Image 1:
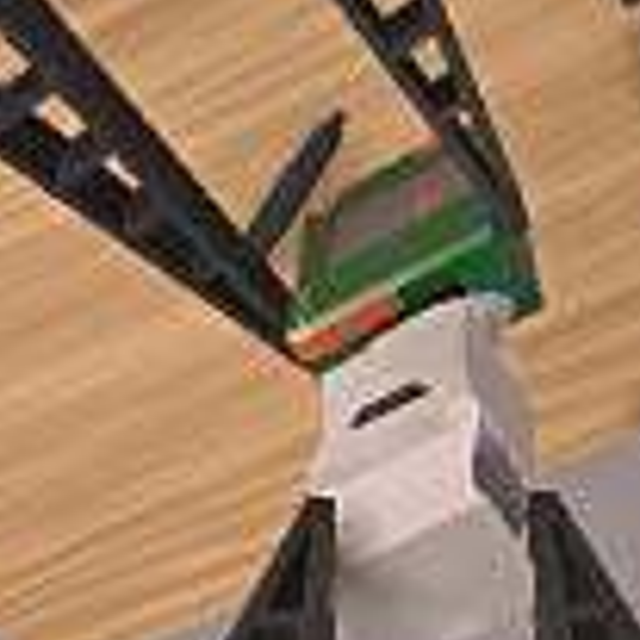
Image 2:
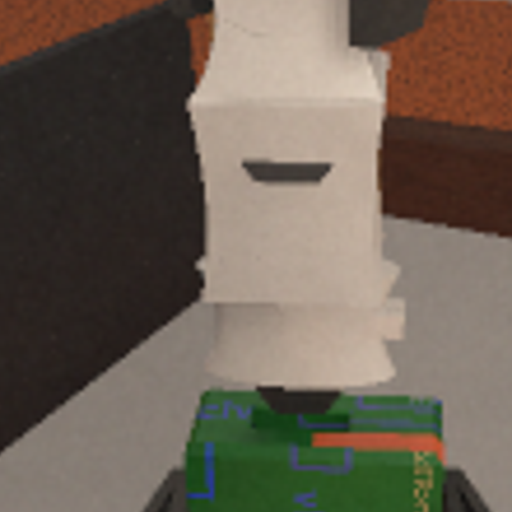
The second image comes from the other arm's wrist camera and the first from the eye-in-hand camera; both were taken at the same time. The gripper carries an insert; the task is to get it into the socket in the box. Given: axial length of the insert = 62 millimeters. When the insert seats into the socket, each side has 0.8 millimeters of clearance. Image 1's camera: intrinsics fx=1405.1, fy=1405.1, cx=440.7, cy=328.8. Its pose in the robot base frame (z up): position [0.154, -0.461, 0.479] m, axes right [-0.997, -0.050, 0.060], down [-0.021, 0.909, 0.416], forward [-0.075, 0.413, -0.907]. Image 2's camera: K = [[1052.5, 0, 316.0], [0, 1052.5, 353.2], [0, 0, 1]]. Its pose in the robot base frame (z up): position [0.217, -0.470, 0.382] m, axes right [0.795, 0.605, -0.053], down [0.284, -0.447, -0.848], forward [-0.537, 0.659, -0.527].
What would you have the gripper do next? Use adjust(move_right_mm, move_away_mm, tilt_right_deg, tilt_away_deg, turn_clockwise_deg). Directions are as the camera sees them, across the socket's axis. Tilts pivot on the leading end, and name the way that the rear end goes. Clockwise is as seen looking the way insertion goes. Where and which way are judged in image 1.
adjust(-0.1, -0.2, 0, 0, 0)

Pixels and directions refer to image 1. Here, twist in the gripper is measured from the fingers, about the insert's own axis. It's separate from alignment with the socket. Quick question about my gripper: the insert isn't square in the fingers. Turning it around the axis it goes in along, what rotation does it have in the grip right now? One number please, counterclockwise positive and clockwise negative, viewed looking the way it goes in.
29°

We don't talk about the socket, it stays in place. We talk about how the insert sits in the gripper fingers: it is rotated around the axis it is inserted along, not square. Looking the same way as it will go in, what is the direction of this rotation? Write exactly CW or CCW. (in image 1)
CCW
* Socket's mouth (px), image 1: (427, 317)
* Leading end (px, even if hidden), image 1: (427, 322)
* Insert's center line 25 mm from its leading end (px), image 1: (429, 409)
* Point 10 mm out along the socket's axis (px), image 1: (427, 349)
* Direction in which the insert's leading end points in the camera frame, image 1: [-0.02, -0.43, 0.90]
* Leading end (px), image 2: (300, 410)
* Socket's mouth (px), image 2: (300, 419)
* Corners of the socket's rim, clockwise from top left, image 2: (255, 407), (348, 411), (346, 430), (251, 427)
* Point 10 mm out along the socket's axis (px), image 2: (299, 357)
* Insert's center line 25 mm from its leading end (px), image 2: (297, 244)
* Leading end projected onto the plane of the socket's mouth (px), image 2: (300, 418)
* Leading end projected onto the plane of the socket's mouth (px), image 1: (427, 318)
